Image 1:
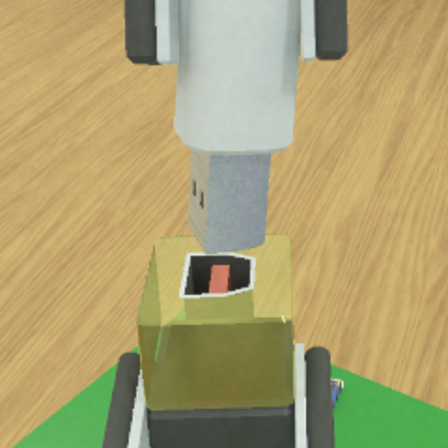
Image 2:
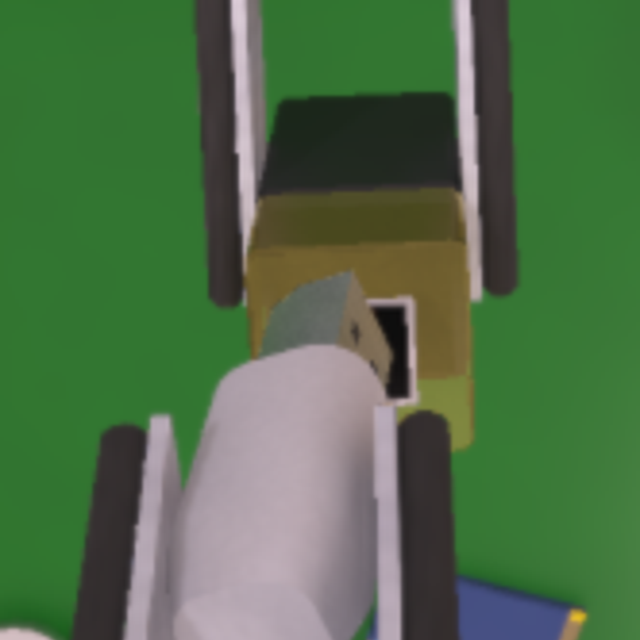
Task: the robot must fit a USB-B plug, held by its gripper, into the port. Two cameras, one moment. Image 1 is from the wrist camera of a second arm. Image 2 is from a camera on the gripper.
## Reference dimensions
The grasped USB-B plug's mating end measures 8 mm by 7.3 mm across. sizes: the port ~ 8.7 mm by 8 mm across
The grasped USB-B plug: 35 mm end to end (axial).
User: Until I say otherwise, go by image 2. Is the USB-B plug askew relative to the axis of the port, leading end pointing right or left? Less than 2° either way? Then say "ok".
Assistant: Right
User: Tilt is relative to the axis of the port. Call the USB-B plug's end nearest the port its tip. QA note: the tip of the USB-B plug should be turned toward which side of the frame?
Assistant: Left
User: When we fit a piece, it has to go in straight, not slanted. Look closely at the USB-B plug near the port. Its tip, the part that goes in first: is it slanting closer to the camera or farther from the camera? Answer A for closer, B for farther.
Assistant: A
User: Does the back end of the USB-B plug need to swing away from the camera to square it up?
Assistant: No
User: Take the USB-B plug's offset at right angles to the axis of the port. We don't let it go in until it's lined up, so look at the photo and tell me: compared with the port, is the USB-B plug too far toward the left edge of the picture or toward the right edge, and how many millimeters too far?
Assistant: Toward the left edge, 2.7 mm
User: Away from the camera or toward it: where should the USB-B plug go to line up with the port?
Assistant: Away from it
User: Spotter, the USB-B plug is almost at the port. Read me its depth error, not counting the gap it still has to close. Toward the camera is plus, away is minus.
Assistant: +7.0 mm
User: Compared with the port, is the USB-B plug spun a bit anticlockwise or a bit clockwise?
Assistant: anticlockwise
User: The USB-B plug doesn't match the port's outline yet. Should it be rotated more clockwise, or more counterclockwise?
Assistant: It should be rotated more clockwise.
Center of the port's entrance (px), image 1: [218, 274]
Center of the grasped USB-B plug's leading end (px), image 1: [226, 238]
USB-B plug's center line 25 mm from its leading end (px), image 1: [239, 24]
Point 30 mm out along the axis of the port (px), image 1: [204, 51]
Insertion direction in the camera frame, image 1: [0.01, 0.92, 0.39]
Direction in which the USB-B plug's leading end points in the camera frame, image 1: [-0.08, 0.96, 0.25]
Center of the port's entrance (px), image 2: [361, 353]
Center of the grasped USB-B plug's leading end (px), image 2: [329, 323]
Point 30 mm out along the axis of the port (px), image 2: [352, 543]
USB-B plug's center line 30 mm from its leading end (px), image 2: [268, 583]
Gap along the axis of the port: 9.8 mm
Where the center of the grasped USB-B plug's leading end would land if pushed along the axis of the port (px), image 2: [333, 274]
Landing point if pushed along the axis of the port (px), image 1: [231, 308]
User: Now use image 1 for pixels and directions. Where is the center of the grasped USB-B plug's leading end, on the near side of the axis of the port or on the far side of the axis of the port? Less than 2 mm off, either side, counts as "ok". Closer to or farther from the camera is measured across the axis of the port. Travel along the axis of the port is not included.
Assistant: Near side
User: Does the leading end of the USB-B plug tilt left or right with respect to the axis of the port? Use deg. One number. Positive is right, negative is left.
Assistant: -7
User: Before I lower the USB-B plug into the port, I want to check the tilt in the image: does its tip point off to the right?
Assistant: No
